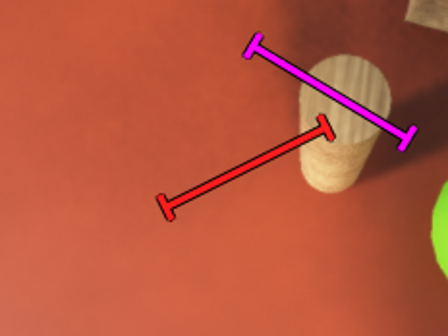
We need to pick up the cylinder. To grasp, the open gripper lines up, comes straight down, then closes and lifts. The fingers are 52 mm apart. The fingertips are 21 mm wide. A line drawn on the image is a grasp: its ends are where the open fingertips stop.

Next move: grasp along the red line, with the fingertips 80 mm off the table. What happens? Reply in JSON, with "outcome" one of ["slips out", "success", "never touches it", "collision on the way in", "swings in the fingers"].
{"outcome": "collision on the way in"}
